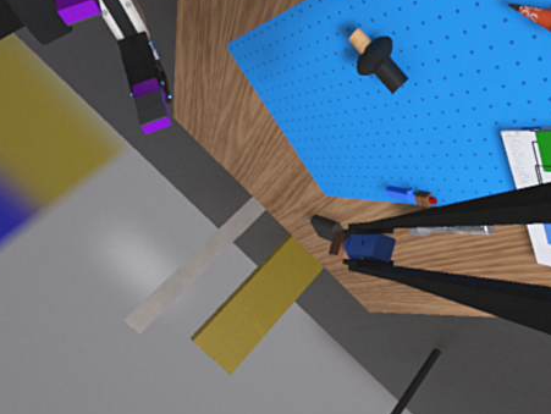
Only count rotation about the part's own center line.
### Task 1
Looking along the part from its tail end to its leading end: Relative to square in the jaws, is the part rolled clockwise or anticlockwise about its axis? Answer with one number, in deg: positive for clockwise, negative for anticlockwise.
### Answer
+18
